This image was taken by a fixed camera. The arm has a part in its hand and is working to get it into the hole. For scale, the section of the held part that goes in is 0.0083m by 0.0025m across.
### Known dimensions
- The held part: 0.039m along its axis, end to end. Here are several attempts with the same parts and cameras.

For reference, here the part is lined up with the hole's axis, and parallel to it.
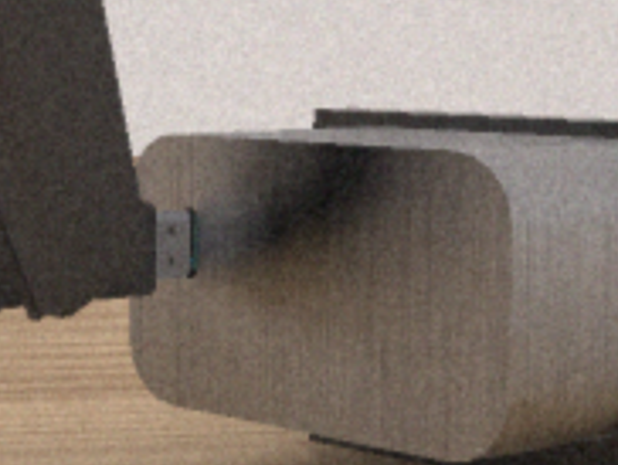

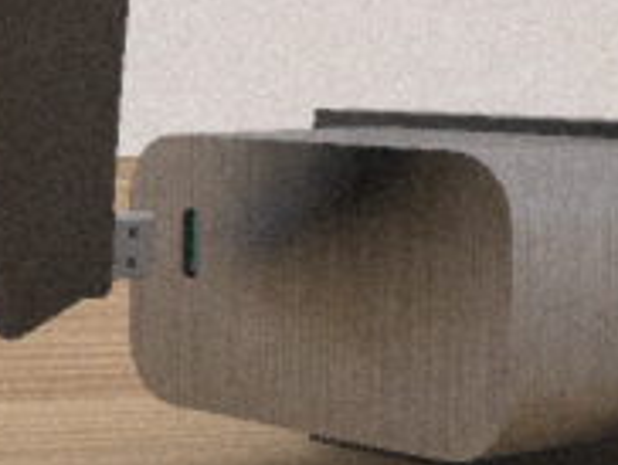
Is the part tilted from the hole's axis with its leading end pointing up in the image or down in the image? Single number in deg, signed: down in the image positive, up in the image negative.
+1
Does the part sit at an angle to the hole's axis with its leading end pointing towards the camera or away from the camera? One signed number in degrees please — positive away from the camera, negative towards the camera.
-7
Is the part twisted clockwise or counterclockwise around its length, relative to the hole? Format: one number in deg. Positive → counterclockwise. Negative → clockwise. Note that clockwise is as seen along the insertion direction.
-4
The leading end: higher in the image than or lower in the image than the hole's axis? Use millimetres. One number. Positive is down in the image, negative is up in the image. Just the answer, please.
-0.2

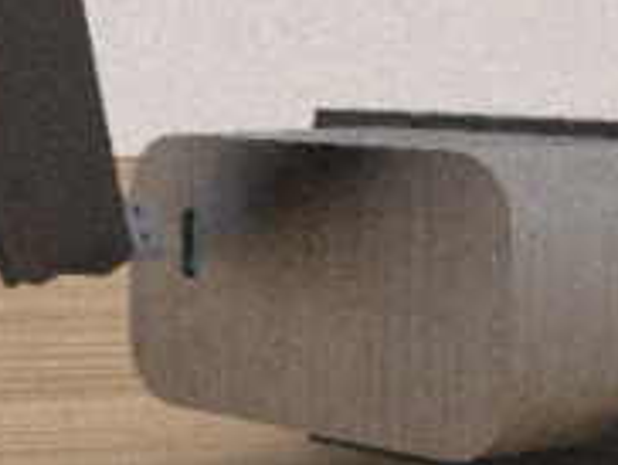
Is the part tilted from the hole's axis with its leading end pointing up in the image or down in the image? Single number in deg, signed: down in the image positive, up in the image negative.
+6
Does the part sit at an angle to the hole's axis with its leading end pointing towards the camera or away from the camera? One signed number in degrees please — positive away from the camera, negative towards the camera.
-1
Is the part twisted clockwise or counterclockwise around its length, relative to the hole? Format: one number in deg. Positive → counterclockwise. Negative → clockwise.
+31
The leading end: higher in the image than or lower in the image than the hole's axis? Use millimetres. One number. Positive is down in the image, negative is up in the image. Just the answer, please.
-2.0

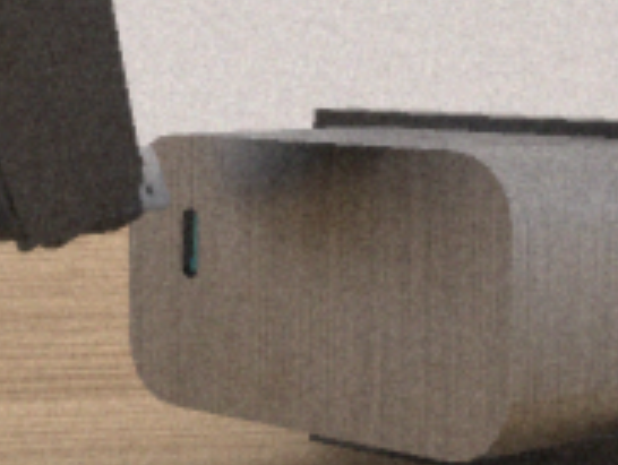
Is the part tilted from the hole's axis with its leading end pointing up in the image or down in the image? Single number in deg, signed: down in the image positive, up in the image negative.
-1
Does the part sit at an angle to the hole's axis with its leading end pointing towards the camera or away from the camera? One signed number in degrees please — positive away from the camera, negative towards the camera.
+6
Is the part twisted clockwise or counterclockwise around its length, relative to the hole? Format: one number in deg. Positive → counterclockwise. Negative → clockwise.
+25
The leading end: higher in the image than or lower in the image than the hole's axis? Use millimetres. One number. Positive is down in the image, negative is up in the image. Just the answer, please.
-8.1

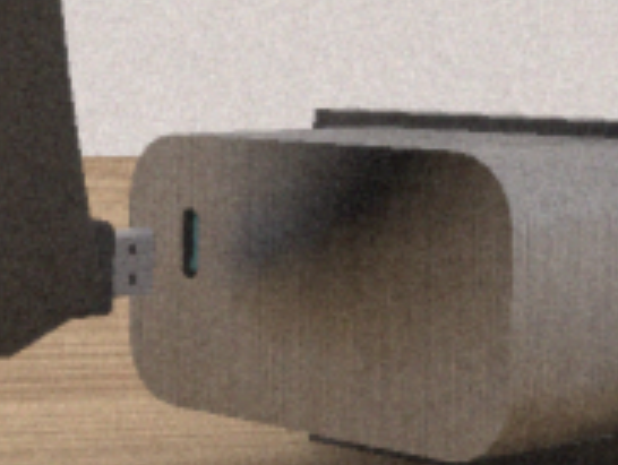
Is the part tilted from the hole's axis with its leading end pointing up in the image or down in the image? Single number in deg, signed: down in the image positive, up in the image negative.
-1
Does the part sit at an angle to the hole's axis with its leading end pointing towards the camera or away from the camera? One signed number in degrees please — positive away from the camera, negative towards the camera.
-6
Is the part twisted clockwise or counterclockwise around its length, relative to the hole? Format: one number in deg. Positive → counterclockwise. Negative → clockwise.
-3
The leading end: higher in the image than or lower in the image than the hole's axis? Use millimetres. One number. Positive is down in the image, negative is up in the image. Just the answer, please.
+1.7

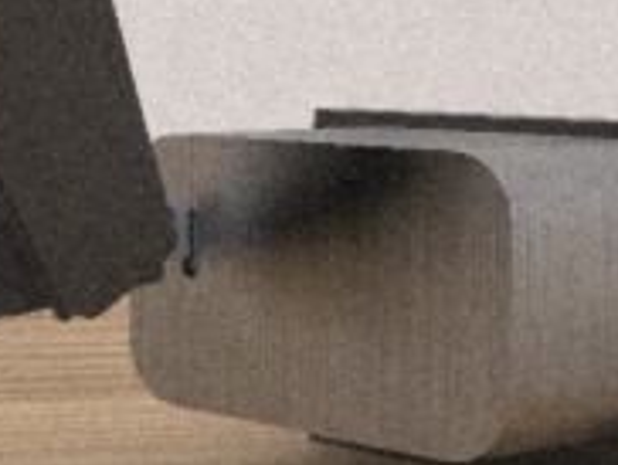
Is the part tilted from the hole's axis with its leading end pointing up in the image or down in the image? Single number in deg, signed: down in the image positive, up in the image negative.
-5
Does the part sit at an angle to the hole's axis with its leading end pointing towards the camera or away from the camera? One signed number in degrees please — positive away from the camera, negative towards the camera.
+9
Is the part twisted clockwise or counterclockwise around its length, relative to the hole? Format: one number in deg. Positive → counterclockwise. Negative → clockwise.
0
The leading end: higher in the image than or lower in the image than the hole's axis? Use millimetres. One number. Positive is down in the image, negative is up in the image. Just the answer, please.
-2.2

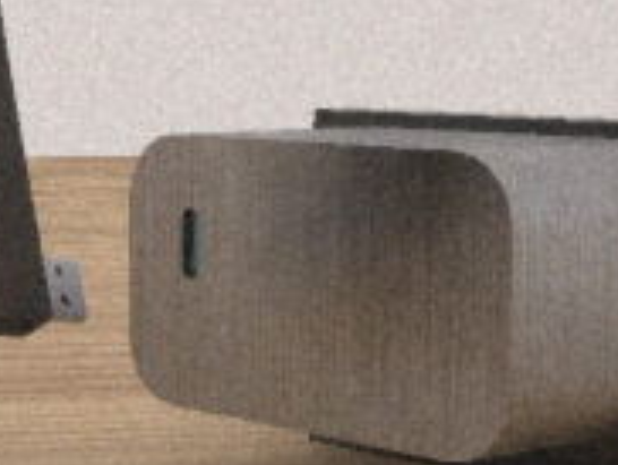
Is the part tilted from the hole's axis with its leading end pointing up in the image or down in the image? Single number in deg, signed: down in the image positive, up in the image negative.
+10
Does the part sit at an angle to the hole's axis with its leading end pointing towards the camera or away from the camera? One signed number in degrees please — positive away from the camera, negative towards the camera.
+2
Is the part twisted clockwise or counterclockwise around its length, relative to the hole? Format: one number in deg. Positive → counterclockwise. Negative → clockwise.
+30
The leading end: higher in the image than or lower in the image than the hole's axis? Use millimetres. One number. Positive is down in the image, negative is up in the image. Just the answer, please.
+4.8
